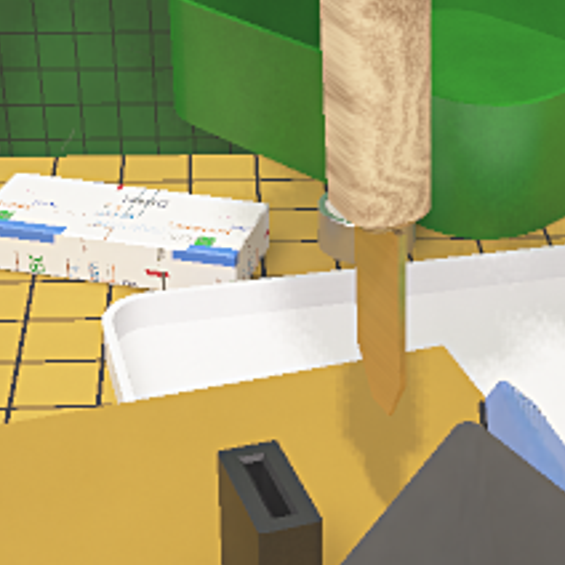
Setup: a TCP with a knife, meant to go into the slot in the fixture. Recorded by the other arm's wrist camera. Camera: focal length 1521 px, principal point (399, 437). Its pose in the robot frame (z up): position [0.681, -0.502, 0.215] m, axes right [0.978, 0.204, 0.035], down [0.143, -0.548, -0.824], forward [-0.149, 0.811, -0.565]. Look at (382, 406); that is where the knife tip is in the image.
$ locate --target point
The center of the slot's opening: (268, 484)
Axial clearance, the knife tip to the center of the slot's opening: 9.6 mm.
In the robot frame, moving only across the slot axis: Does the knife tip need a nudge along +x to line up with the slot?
no

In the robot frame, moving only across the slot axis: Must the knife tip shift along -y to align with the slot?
yes

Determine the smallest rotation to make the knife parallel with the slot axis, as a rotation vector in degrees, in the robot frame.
[-3, 2, 0]

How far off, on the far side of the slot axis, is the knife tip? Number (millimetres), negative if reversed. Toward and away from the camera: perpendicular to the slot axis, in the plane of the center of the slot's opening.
8

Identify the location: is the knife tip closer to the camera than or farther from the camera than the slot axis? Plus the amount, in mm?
farther, 8 mm

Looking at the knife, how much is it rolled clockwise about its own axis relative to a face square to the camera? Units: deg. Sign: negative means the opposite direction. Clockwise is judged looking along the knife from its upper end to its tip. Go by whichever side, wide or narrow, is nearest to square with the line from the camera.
-27

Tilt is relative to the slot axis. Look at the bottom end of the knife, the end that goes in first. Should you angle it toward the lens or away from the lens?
toward

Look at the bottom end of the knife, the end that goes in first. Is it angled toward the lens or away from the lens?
away

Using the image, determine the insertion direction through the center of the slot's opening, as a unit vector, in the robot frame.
[0.00, 0.00, -1.00]

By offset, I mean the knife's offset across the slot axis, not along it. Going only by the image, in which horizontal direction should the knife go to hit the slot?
Leftward

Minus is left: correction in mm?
-18 mm

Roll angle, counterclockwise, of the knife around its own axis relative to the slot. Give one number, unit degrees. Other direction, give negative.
6

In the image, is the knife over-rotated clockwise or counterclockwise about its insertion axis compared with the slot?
counterclockwise

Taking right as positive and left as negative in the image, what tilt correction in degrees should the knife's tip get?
-3°

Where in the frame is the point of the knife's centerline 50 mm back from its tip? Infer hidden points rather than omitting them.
(376, 105)

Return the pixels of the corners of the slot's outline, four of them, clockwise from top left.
(244, 459), (261, 456), (292, 511), (274, 515)

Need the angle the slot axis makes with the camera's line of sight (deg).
54°

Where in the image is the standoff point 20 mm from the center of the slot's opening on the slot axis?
(266, 374)

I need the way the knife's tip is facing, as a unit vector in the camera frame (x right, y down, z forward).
[0.01, 0.80, 0.60]

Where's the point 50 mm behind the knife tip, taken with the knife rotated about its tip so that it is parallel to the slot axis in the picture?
(392, 99)

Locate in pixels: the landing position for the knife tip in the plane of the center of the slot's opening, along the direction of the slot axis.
(380, 456)
